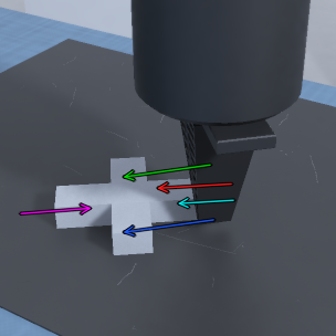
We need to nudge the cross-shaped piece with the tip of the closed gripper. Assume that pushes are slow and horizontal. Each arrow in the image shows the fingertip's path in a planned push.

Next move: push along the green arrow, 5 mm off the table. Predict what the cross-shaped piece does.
It slides, and turns counterclockwise by about 25° (seen from above).
